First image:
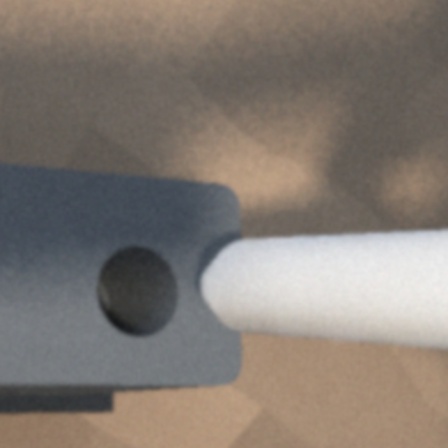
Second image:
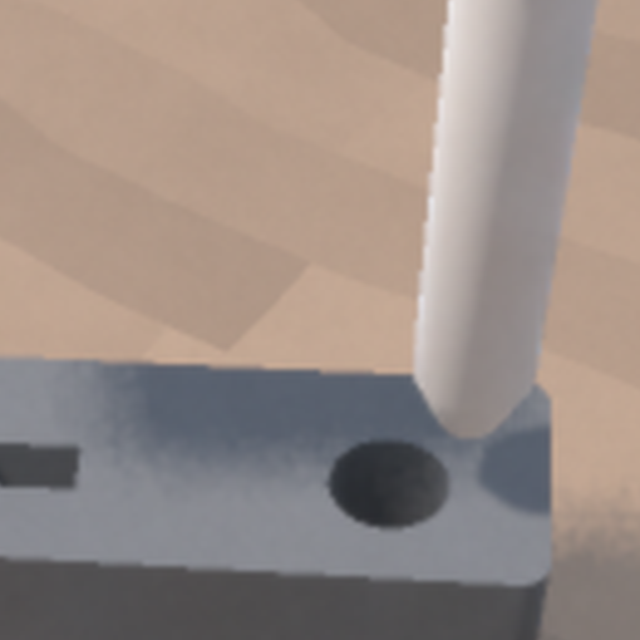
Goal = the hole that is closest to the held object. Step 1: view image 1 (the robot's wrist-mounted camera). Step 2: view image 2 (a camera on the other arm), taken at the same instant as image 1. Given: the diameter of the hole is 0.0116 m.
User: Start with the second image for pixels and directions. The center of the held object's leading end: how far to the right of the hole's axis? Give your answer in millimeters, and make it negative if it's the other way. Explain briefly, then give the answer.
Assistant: Tip at (468, 412), hole at (389, 483)
Gap along the axis ≈ 10.1 mm
Pushed straight in, it lands at (459, 487)
Its miss has a component of 70.2 px to the right
Scale that way ≈ 10.55 px/mm
Offset = 70.2 / 10.55 = 6.7 mm
Final answer: 6.7
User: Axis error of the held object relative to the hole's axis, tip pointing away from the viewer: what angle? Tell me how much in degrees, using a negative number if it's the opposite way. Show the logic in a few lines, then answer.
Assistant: If it were straight, the held object would be seen about 45° from end-on
It's seen about 38° from end-on
Its back end leans 45 - 38 = 7° toward the viewer, so its tip points away from the viewer
Final answer: 7
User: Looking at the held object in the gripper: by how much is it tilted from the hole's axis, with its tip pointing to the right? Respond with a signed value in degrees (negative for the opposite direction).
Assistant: 0
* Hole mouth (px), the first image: (138, 291)
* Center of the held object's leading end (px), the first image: (222, 285)
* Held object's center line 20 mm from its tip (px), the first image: (309, 287)
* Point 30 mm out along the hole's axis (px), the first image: (258, 265)
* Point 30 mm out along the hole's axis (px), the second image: (412, 247)
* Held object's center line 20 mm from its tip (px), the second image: (488, 267)
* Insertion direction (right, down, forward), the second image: [0.06, 0.59, 0.80]
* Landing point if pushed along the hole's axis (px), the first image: (184, 293)
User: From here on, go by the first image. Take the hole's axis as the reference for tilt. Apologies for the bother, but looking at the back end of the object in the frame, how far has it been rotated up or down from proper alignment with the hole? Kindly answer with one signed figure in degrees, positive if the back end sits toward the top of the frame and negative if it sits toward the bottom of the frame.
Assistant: -6°
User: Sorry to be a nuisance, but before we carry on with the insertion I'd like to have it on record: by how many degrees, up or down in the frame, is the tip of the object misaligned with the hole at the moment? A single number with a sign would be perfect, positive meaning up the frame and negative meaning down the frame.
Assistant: +6°
